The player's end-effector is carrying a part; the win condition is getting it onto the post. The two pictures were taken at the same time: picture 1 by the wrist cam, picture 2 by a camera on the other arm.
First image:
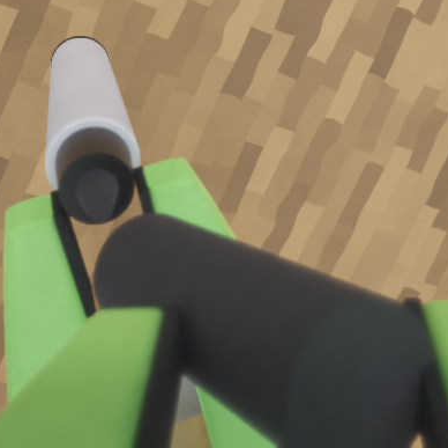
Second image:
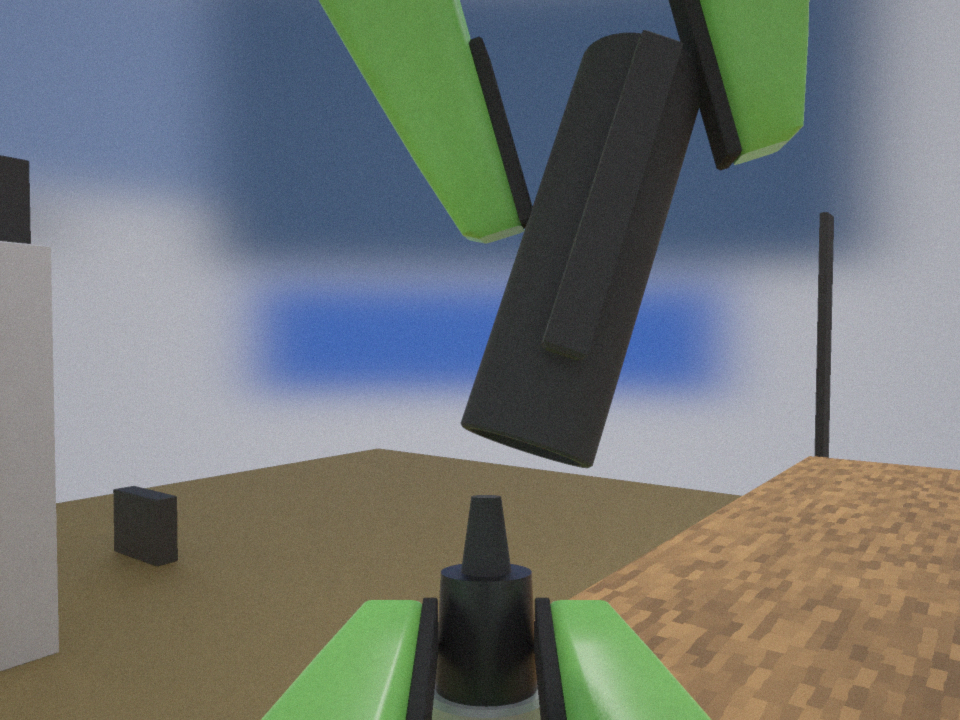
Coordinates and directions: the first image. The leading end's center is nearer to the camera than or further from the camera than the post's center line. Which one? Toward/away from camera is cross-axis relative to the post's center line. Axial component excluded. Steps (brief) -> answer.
The first image: leading end at (149, 270), post at (99, 209)
The second image: leading end at (525, 447), post at (486, 496)
Let g be the gap along the axis, d the offset away from the first image's camera, and s the offset to the right in the first image
s ≈ 4.8 mm
In the first image it looks 9.1 mm out along the axis: 0.34 g + 0.94 d - 0.06 s = 9.1
In the second image it looks 5.4 mm out along the axis: 0.99 g - 0.1 d - 0.01 s = 5.4
Solving: g = 6.3 mm, d = 7.7 mm
Answer: Further
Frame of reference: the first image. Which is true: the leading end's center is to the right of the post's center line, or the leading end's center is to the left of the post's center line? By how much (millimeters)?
Right, 4.8 mm
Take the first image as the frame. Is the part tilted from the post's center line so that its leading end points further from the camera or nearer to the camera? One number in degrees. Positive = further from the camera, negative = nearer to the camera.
7
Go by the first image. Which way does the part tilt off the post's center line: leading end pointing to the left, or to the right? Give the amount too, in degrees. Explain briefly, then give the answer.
Leading end at (149, 270)
30 mm back along its center line: (259, 331)
If it were straight, that would be at (180, 395)
The difference has a component of 91.4 px to the right
At about 10.01 px/mm, that's 91.4 / 10.01 = 9.1 mm
Its tail end leans asin(9.1 / 30) = 18° that way, so its leading end points to the left
Answer: Left, 18 degrees
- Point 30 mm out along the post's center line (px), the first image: (113, 308)
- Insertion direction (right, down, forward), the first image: [-0.28, -0.14, 0.95]
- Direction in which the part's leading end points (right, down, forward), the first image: [-0.53, 0.03, 0.84]
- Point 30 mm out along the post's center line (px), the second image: (486, 256)
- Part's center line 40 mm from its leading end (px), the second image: (624, 133)
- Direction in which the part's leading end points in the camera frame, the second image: [-0.31, 0.94, -0.16]
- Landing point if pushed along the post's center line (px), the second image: (525, 504)
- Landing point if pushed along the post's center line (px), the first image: (144, 252)
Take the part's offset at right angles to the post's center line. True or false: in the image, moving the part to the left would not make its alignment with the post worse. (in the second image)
True
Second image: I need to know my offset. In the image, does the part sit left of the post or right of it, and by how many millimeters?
Right of it, 4.6 mm
